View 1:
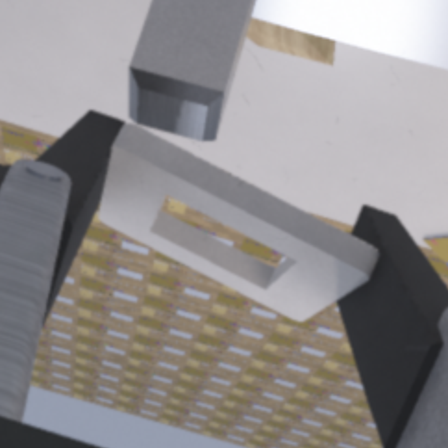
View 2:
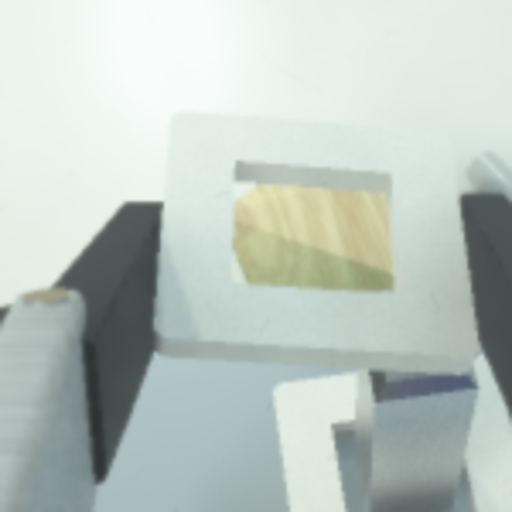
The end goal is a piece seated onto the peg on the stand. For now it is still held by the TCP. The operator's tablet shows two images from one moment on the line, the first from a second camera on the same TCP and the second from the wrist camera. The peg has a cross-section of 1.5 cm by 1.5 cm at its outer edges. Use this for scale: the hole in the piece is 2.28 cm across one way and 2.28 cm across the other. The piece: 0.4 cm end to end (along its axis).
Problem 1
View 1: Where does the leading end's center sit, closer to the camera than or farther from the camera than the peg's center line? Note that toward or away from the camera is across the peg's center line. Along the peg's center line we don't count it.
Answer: Farther
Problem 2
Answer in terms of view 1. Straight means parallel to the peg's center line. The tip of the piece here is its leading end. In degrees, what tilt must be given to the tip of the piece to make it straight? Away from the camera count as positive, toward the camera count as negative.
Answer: +7°
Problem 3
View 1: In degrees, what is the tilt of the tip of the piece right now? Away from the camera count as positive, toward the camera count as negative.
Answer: -7°
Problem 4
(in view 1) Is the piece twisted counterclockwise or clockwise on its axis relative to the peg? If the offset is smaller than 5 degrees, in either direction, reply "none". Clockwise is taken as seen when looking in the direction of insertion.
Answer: Clockwise
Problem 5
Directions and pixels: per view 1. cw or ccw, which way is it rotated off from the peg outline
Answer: cw
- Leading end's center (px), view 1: (229, 222)
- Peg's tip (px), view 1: (171, 115)
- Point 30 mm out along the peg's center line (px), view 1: (116, 287)
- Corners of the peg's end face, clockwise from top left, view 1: (137, 87), (207, 106), (202, 141), (136, 124)
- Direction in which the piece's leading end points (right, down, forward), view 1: [0.42, -0.86, 0.29]
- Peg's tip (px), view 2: (417, 342)
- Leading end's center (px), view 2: (311, 245)
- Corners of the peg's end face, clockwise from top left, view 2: (373, 315), (447, 304), (463, 371), (386, 382)
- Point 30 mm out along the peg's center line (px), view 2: (431, 222)
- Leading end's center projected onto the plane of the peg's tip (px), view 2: (313, 280)
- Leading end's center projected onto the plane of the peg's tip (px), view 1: (242, 174)
